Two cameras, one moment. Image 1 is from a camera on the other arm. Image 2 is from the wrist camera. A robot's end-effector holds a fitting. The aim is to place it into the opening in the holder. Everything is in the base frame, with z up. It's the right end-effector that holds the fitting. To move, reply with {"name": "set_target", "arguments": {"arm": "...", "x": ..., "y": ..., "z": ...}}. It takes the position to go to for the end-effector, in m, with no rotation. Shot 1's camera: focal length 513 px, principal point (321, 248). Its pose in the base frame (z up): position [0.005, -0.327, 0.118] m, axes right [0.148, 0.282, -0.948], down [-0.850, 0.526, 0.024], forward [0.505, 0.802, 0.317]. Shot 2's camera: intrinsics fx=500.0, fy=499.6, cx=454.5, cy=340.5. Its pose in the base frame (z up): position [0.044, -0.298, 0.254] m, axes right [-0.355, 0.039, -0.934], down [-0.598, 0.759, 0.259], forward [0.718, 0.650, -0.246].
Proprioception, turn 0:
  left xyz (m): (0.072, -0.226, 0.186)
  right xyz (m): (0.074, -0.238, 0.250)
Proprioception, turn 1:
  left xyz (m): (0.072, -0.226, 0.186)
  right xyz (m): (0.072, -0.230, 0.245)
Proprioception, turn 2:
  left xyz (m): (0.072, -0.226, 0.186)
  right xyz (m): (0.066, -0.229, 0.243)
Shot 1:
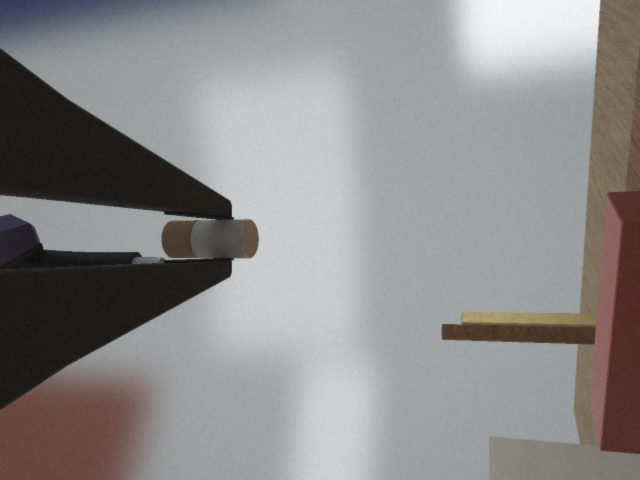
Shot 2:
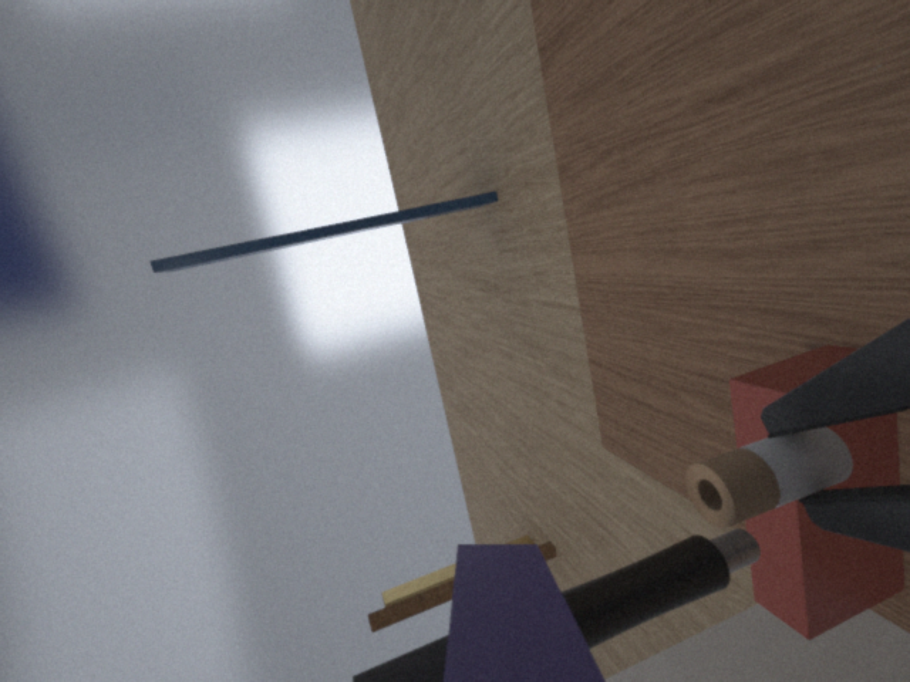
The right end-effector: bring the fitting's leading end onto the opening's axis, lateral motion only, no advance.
{"name": "set_target", "arguments": {"arm": "right", "x": 0.075, "y": -0.229, "z": 0.243}}
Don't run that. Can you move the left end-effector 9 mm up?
{"name": "set_target", "arguments": {"arm": "left", "x": 0.072, "y": -0.226, "z": 0.195}}
